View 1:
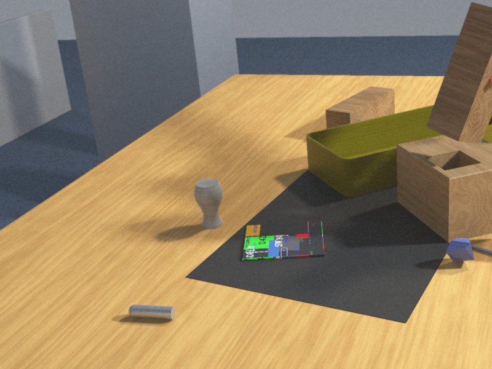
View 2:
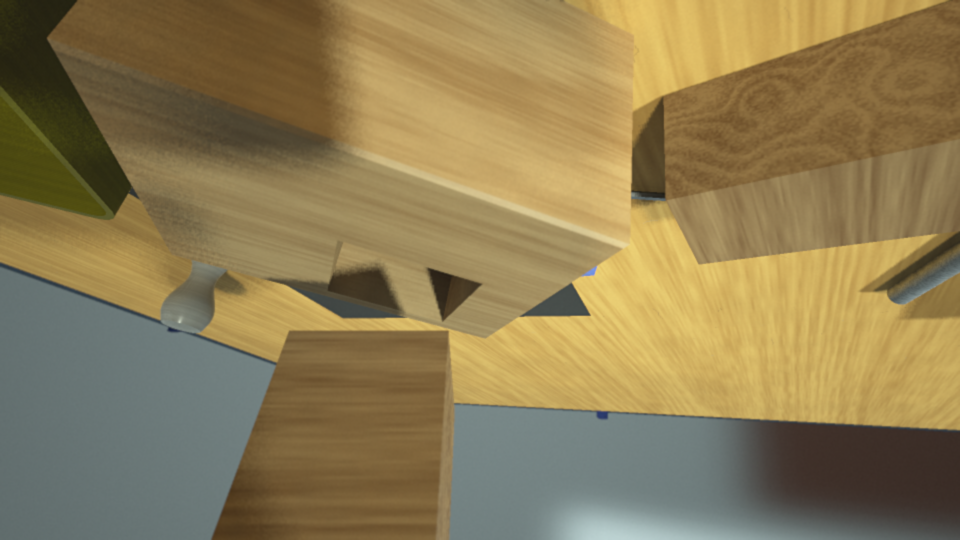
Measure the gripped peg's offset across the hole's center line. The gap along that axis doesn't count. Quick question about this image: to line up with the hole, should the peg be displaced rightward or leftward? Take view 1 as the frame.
It should be displaced leftward.

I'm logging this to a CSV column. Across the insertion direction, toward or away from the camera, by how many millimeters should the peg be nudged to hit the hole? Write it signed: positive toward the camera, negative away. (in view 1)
-1.0

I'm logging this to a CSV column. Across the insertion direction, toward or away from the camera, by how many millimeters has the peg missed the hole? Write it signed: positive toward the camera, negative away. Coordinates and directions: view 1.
1.0

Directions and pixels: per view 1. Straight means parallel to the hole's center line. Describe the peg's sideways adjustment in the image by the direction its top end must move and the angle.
Left, 19°

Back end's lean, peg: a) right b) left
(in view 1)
a

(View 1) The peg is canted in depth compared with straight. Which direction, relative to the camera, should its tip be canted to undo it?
Away from the camera

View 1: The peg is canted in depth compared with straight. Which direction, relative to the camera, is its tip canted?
Toward the camera

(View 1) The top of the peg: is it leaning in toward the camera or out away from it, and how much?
Out away from the camera, 11 degrees
